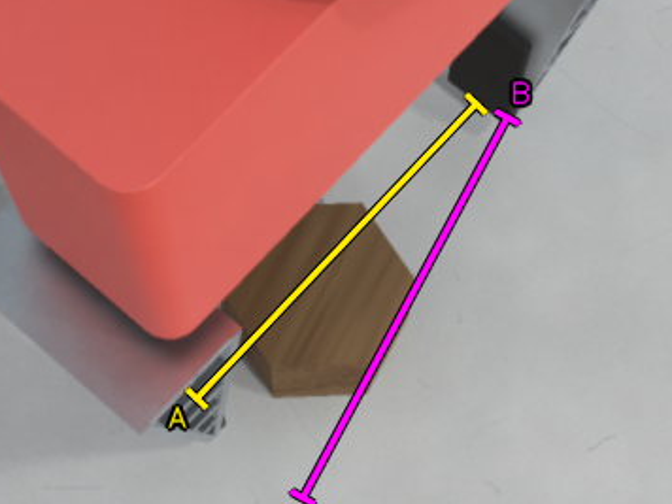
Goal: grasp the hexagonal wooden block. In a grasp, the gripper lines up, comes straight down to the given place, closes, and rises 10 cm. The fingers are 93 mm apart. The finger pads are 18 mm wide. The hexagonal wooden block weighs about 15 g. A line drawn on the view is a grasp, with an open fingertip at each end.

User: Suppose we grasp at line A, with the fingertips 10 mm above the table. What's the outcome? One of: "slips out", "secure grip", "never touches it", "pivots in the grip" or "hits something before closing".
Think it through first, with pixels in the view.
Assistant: Open fingertips: [196, 398] and [476, 103]
Way in: clear.
The fingers overlap it by 13 mm from their tips.
Width at the pads: 37 mm
Once gripped, the pads press on it about 5° from head-on.
Weight: about 15 g
Center of mass: [316, 302], 5 mm horizontally from the middle of where it's gripped
The pads can hold that.
Answer: secure grip
